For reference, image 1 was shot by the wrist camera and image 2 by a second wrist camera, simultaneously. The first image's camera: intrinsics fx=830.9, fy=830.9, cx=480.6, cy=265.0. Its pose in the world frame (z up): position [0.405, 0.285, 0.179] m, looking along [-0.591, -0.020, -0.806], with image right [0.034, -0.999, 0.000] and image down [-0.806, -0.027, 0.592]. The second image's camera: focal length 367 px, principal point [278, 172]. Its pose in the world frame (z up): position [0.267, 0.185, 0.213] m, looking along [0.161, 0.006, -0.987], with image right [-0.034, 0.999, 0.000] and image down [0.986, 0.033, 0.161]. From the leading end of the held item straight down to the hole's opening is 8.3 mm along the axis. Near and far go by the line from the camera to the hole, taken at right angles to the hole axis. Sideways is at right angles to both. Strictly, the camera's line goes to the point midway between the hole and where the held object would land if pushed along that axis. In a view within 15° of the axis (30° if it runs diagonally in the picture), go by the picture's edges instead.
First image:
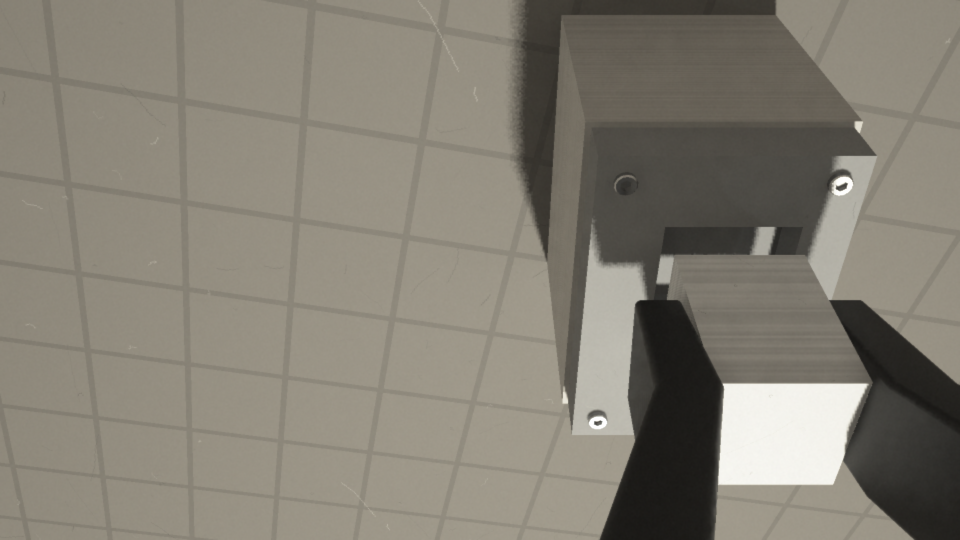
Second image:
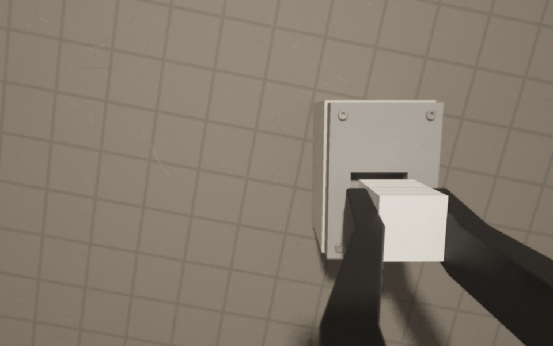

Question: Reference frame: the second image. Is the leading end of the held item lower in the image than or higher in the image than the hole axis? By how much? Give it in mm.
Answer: 1 mm lower
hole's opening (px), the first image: [722, 281]
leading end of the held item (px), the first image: [727, 305]
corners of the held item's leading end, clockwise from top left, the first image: [674, 254], [804, 254], [776, 351], [657, 351]
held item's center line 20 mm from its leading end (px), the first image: [755, 378]
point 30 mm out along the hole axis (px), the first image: [762, 387]
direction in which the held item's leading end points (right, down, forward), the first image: [0.00, -0.60, 0.80]
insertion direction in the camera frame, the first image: [0.00, -0.59, 0.81]
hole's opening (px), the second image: [378, 200]
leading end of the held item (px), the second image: [385, 206]
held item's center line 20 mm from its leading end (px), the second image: [399, 218]
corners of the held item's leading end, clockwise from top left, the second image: [359, 179], [413, 179], [410, 232], [357, 232]
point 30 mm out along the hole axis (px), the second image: [398, 218]
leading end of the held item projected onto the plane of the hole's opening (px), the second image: [380, 201]
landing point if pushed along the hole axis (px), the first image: [718, 279]

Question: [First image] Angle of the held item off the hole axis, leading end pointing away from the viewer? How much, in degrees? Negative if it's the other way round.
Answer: 0

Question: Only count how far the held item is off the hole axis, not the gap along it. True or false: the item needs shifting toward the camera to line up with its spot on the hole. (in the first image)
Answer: False

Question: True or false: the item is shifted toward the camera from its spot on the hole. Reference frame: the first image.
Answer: True
